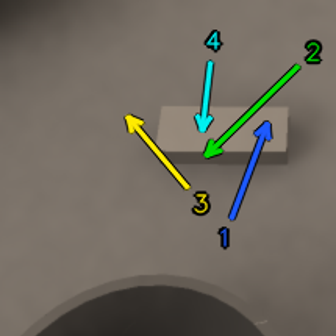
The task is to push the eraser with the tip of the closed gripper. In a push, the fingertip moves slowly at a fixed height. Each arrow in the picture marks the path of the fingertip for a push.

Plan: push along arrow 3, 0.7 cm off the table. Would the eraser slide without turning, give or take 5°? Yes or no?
No
